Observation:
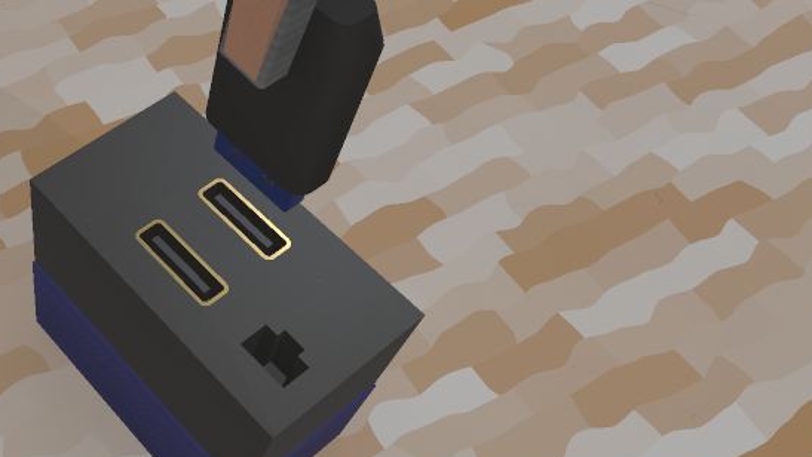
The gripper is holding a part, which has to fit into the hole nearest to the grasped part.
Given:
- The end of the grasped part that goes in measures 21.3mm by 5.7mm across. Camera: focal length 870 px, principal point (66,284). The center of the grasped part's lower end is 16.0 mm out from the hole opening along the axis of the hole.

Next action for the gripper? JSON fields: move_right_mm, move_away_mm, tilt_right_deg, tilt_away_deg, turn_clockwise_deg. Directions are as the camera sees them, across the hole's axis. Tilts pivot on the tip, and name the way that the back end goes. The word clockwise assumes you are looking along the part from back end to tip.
{"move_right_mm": 0.0, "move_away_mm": 0.0, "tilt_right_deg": 0, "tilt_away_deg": 0, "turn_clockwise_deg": 0}
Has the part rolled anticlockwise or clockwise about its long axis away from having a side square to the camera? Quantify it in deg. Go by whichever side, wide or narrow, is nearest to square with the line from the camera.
33.2° clockwise
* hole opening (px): (243,218)
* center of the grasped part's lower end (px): (257,173)
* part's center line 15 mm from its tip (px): (271,124)
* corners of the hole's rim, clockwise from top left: (200,193), (220,180), (288,243), (268,258)
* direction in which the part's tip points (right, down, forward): [0.01, 0.51, 0.86]
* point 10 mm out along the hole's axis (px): (252,191)
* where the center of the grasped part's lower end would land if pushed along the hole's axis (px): (243,218)
